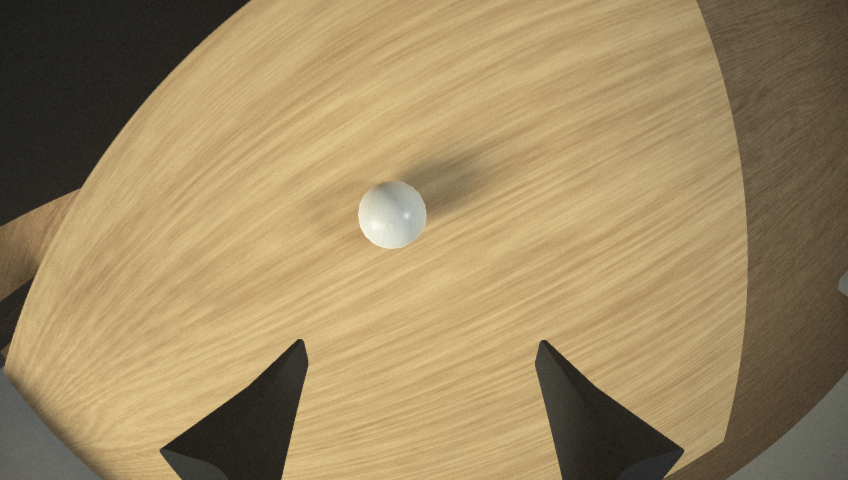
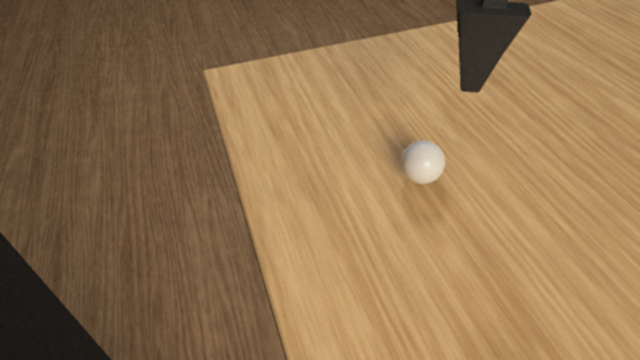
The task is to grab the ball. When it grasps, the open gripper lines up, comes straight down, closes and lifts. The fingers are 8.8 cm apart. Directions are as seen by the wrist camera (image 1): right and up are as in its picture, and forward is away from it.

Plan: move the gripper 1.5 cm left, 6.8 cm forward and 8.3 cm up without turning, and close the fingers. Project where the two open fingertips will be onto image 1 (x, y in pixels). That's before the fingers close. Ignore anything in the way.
(319, 168) and (474, 167)

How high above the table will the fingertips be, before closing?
2.3 cm

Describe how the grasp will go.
The fingers miss it, and close on air.

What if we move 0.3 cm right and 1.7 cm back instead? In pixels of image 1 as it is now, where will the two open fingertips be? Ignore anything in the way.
(298, 366) and (558, 365)

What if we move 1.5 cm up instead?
(304, 314) and (539, 315)

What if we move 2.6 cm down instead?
(311, 410) and (532, 410)

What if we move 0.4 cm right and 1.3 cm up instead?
(313, 319) and (547, 319)

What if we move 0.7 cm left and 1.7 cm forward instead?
(303, 338) and (509, 340)

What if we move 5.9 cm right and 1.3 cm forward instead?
(458, 345) and (643, 332)
